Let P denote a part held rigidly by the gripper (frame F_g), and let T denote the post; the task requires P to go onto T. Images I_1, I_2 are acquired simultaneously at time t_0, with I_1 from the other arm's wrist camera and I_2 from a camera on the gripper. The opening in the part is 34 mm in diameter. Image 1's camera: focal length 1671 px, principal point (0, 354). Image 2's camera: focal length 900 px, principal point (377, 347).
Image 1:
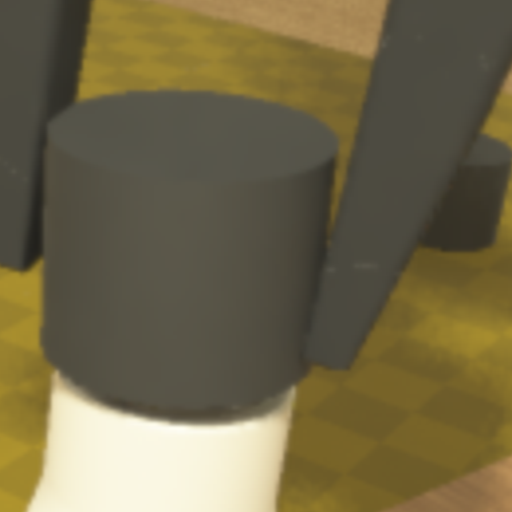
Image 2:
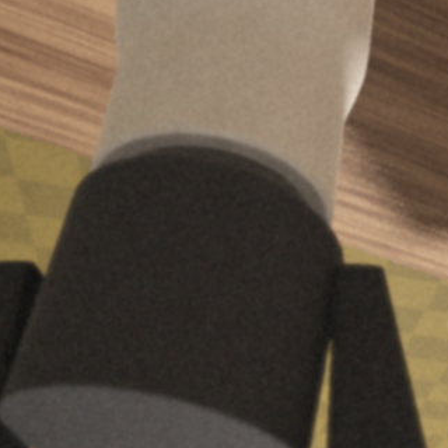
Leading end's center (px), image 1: (176, 347)
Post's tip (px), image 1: (175, 368)
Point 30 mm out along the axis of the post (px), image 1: (204, 164)
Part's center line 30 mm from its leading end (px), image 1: (191, 135)
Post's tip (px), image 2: (212, 210)
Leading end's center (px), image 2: (210, 241)
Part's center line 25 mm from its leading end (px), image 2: (166, 409)
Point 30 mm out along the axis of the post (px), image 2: (174, 412)
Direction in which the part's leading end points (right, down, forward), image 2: [0.14, -0.89, 0.44]
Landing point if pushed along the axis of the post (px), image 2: (214, 217)
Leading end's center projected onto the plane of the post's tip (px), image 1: (172, 373)
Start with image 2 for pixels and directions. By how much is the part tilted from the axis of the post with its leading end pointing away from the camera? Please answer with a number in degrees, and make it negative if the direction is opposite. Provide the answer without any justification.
-1
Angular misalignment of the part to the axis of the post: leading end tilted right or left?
Right
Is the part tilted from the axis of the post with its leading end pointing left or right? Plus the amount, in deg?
Right, 3°
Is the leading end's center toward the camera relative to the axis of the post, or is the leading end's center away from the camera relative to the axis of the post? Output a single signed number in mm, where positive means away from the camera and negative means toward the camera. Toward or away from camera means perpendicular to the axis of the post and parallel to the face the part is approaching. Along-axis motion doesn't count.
1.5
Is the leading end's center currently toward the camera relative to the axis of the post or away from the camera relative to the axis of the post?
Away
